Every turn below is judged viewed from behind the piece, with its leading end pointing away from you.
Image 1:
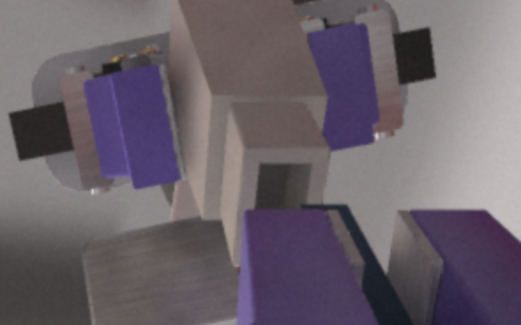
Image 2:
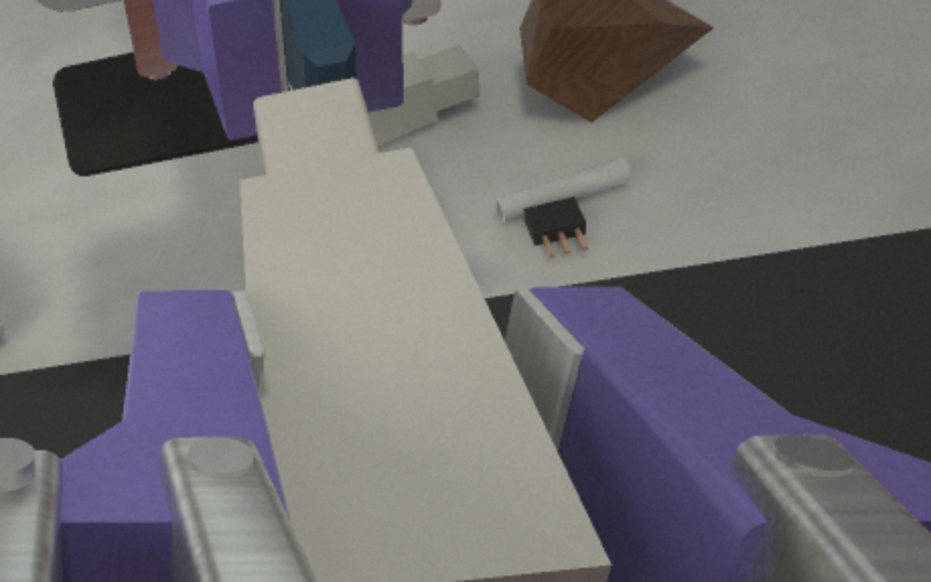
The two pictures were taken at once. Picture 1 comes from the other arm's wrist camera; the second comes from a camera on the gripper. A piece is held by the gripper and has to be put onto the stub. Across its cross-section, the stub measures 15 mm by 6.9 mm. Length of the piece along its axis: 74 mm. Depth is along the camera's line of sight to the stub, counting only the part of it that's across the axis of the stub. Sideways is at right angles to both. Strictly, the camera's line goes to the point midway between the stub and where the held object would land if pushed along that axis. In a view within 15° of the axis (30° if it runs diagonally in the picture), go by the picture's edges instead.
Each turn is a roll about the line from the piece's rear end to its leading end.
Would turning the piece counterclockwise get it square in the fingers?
no
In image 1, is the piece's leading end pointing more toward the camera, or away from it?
toward
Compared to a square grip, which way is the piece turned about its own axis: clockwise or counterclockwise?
counterclockwise
